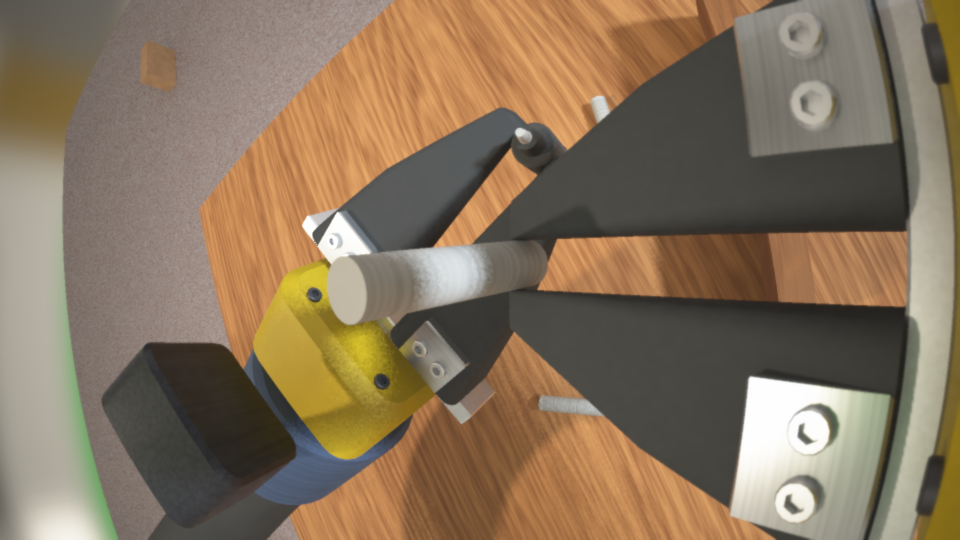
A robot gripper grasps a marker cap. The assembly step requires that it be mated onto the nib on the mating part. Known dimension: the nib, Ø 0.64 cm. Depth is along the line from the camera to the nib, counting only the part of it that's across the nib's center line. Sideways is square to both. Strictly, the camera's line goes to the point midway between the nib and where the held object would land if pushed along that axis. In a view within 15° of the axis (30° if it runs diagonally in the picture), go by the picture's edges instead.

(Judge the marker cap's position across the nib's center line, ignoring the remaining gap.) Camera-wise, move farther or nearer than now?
Farther
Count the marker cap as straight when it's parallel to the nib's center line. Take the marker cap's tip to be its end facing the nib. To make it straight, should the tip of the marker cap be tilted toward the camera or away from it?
The tip should be tilted 17° away from the camera.
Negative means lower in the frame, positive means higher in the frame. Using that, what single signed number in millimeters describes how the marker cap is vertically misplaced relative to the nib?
-25.0 mm
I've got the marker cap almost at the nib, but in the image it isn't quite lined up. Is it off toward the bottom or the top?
bottom
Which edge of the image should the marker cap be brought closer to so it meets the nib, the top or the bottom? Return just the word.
top
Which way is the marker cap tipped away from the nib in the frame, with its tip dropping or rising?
rising
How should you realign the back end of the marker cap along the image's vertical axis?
Tilt it up
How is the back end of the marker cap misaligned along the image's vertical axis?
Tilted down
